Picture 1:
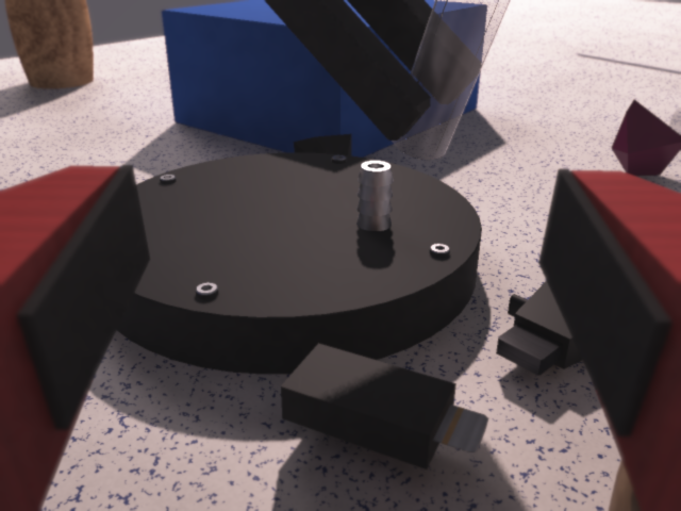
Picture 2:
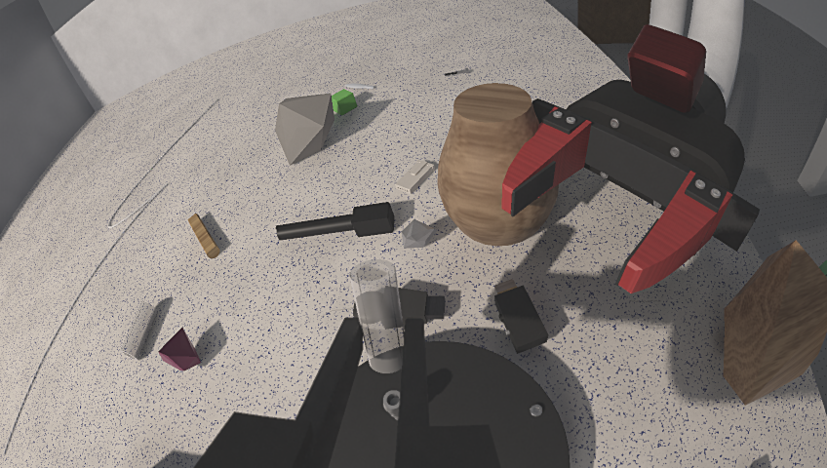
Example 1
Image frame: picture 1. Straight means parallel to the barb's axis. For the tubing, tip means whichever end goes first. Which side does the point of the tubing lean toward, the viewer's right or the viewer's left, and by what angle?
The viewer's left, 14°
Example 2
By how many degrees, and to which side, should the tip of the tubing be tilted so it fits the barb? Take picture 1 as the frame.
14° to the right
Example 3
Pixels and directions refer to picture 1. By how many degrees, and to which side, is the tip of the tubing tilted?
14° to the left
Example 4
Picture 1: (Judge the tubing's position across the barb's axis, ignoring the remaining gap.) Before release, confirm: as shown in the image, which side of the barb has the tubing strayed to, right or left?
Right
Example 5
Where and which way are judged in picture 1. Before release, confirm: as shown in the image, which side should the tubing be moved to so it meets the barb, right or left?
Left
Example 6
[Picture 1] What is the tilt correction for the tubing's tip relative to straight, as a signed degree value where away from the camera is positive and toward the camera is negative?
-17°
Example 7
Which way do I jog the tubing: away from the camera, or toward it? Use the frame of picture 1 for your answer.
away
